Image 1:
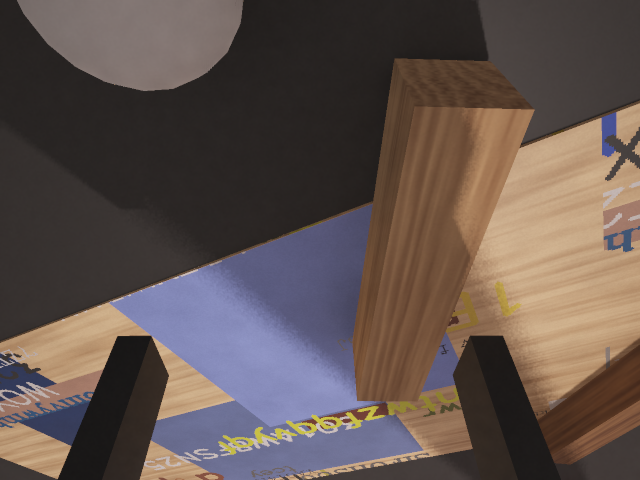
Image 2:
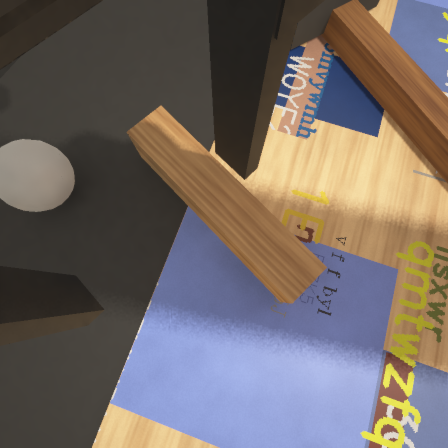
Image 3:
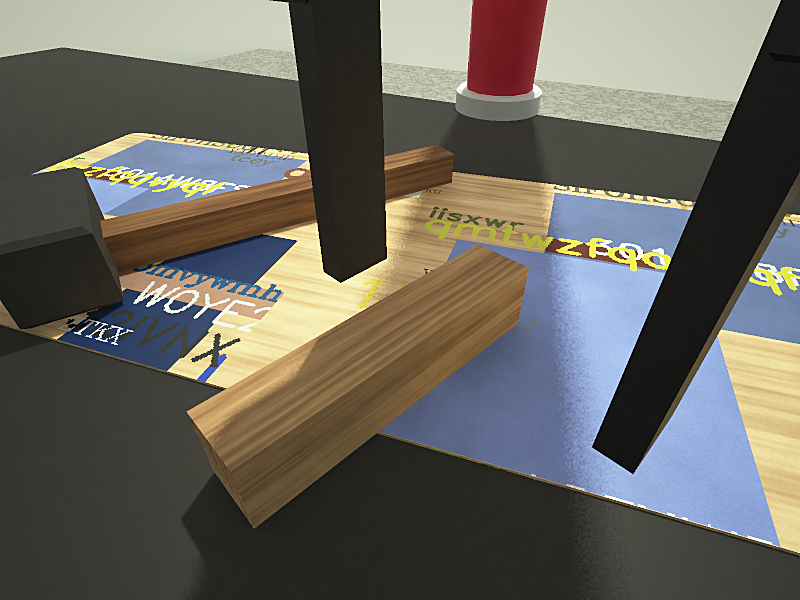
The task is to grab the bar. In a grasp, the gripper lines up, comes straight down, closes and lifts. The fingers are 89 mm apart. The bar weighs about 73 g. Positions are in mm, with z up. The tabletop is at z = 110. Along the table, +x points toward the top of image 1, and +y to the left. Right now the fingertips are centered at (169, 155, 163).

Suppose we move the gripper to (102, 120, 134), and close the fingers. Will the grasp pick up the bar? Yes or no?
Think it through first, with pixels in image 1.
Open fingertips: (292, 381) and (485, 380)
Their height above the table: 24 mm
Way in: clear.
The fingers overlap it by 7 mm from their tips.
Width at the pads: 27 mm
Once gripped, the pads press on it head-on.
Weight: about 73 g
Center of mass: (408, 269), 64 mm horizontally from the middle of where it's gripped
The pads can hold that.
Answer: Yes

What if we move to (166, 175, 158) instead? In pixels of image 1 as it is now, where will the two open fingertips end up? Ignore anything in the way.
(104, 346) and (390, 346)

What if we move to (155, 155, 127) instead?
(196, 292) and (427, 292)

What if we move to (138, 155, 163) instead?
(184, 405) and (440, 404)

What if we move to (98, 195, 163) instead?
(109, 452) and (325, 451)
